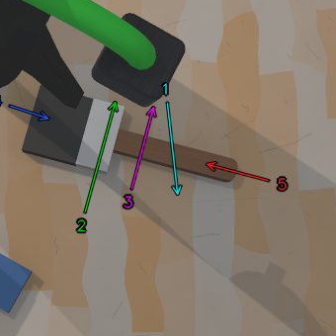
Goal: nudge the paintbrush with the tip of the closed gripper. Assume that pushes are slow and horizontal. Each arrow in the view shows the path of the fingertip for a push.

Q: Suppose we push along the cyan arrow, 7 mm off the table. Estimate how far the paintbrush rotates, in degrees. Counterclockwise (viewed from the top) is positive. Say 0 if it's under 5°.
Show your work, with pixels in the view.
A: The push goes from (167, 102) to (177, 194).
In the view, it goes mostly down.
The center of mass is at (109, 139).
The push's line passes right of the center of mass.
Pushing down, right of the center of mass, turns it clockwise.
Answer: -26
